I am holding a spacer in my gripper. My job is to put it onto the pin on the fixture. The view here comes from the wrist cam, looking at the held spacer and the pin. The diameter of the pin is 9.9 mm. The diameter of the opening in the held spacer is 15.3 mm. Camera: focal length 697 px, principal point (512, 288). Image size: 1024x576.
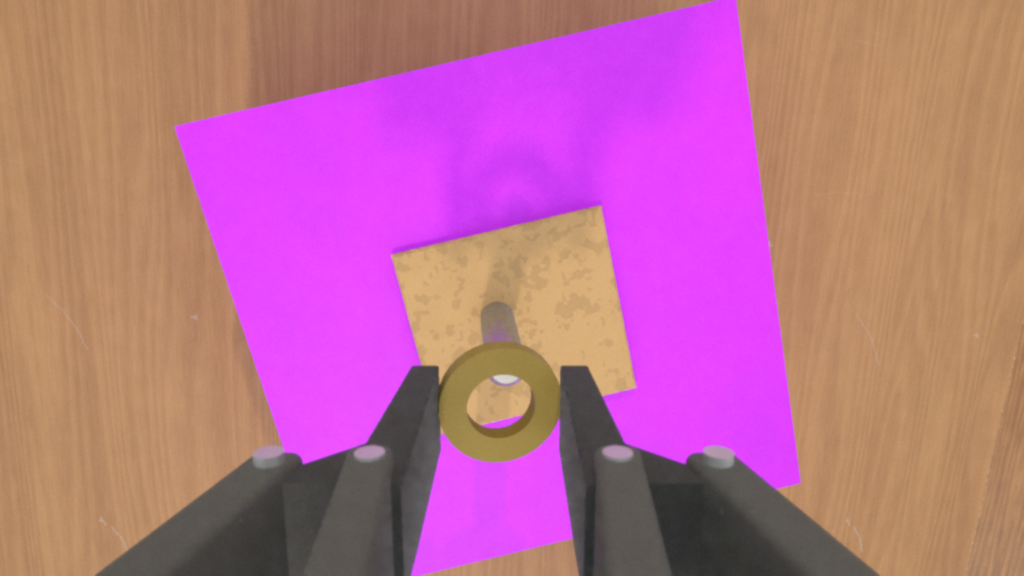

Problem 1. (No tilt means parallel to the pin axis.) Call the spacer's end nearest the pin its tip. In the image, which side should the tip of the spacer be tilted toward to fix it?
Right
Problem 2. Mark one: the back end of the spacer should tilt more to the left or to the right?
left
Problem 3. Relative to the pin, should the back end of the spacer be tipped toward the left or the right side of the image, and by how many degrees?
Toward the left side, 6 degrees
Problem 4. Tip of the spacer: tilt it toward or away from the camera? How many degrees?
Away, 4°
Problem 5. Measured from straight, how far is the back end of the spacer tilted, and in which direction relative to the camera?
4°, away from the camera
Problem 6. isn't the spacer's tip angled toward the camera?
yes
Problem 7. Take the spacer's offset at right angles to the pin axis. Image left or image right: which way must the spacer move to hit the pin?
Image right
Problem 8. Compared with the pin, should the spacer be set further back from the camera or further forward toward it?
Further forward
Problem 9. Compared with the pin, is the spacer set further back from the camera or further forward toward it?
Further back
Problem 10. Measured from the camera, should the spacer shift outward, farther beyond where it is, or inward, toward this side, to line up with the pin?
Inward
